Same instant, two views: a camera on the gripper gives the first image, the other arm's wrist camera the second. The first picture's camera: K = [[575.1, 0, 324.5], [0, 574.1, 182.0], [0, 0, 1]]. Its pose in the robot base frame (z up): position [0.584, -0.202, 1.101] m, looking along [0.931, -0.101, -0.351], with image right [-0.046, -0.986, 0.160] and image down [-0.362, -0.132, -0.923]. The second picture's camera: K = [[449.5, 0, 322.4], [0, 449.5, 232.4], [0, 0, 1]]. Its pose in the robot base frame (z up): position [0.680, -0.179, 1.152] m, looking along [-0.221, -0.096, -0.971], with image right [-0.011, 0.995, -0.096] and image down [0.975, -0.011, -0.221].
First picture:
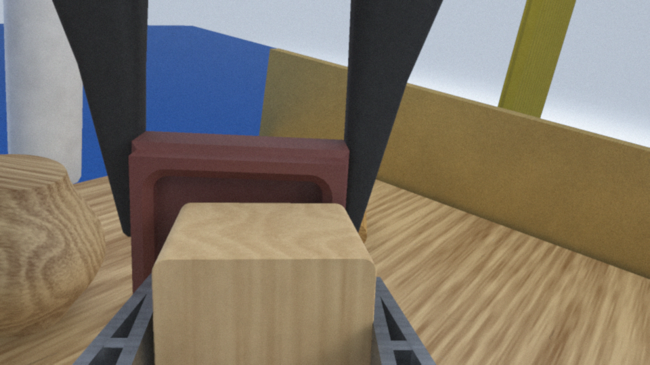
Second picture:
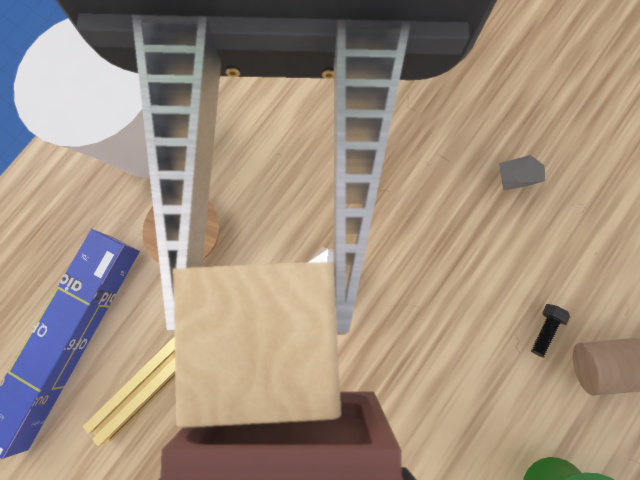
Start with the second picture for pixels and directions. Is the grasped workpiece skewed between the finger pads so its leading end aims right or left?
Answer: Right

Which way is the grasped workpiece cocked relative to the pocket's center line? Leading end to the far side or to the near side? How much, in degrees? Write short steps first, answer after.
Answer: If it were straight, the grasped workpiece would be seen about 76° from end-on
It's seen about 75° from end-on
Its rear end leans 76 - 75 = 1° to the near side, so its leading end points to the far side
=> 1 degree to the far side

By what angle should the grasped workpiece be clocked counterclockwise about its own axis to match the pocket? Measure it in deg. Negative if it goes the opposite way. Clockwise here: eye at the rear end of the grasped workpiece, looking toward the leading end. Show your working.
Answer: Across its leading end, its midline runs from (195, 403) to (337, 395)
Matched to the pocket, that would run from (195, 402) to (337, 395)
So it's rolled about 1° counterclockwise
=> -1

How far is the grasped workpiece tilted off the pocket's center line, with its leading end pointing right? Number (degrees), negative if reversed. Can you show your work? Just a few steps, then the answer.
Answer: Leading end at (266, 399)
30 mm back along its center line: (262, 280)
If it were straight, that would be at (268, 280)
The difference has a component of 5.7 px left
At about 3.89 px/mm, that's 5.7 / 3.89 = 1.5 mm
Its rear end leans asin(1.5 / 30) = 3° that way, so its leading end points right
=> 3

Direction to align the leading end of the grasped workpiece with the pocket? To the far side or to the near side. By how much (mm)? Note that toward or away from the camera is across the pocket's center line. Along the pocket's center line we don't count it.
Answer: 3.9 mm to the near side

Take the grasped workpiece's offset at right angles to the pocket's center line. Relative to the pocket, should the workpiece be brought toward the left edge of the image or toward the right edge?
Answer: It should be brought toward the right edge.

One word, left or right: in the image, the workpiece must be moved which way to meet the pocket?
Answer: right
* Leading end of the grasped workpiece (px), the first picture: (263, 280)
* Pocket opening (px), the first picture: (236, 261)
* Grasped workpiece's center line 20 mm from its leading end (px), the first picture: (264, 321)
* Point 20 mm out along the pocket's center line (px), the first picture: (228, 301)
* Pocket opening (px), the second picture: (290, 414)
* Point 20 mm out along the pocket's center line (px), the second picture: (290, 331)
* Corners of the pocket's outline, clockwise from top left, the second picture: (229, 395), (359, 395), (374, 441), (191, 441)
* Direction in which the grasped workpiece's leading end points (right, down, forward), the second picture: [0.05, 1.00, -0.08]
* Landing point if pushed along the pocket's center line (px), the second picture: (266, 410)
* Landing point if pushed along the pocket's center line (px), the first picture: (264, 275)
